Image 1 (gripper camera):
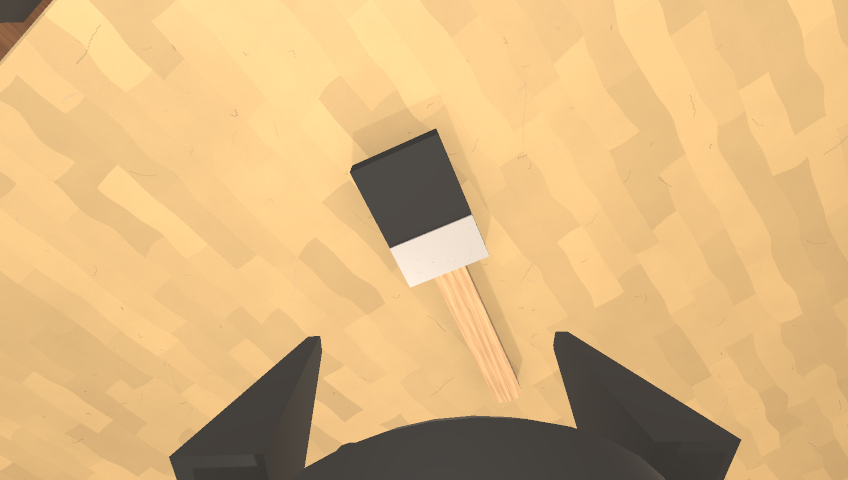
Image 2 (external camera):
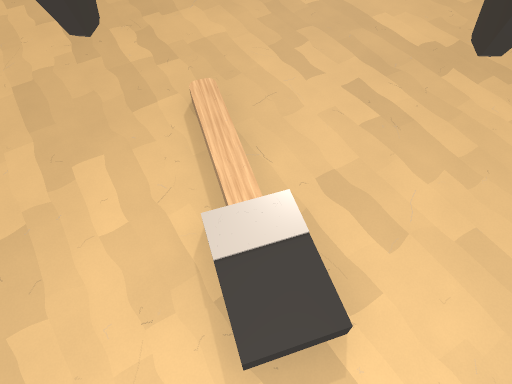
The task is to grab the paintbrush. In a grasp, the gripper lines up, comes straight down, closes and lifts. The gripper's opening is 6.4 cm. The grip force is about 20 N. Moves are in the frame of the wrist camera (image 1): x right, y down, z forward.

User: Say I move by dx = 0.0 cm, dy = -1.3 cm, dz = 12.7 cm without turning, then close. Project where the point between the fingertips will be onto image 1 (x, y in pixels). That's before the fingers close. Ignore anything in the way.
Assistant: [431, 266]

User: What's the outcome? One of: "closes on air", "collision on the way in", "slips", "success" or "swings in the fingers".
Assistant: success
